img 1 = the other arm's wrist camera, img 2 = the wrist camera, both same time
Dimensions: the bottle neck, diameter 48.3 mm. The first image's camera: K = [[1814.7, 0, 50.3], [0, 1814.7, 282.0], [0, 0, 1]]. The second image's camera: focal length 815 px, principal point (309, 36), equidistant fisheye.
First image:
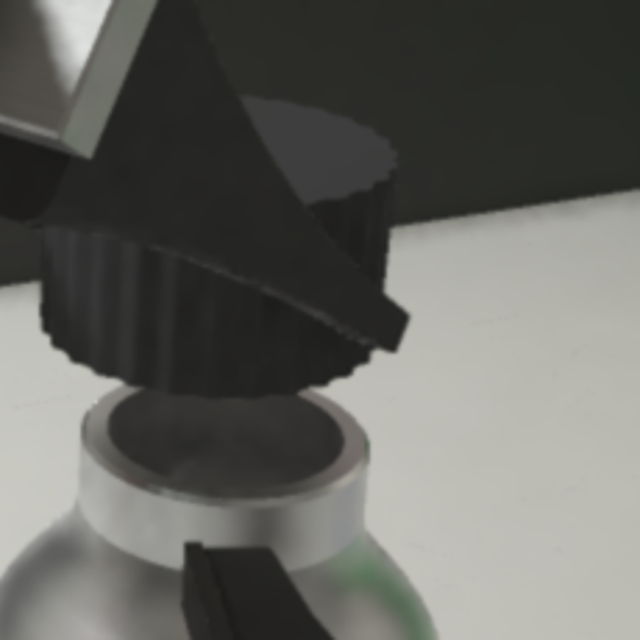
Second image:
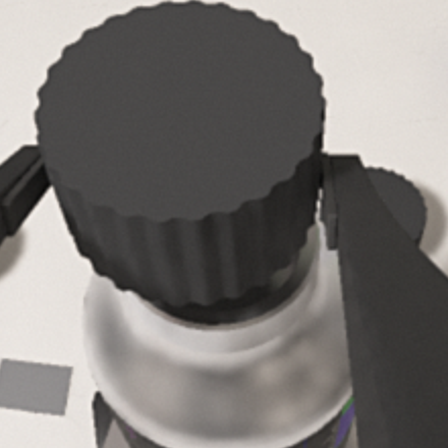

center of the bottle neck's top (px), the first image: (225, 430)
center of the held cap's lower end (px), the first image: (208, 323)
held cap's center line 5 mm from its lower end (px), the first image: (210, 295)
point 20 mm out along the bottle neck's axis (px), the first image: (233, 320)
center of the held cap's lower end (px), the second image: (190, 192)
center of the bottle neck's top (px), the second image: (217, 236)
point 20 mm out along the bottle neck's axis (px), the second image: (212, 187)
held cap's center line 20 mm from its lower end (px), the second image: (182, 134)
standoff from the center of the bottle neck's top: 18.0 mm
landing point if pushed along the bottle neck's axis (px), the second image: (196, 236)
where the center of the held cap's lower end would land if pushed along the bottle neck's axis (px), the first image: (201, 421)
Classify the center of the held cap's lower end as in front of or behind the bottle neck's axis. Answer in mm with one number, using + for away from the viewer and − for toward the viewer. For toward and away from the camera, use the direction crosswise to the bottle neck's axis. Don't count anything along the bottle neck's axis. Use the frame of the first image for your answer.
2.7
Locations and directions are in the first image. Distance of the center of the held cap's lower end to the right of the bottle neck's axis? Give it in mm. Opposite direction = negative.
-4.0
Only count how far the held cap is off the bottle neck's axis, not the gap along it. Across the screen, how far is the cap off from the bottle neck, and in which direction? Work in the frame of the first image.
4.0 mm to the left
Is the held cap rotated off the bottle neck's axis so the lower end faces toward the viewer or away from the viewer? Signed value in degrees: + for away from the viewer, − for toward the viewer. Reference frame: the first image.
0
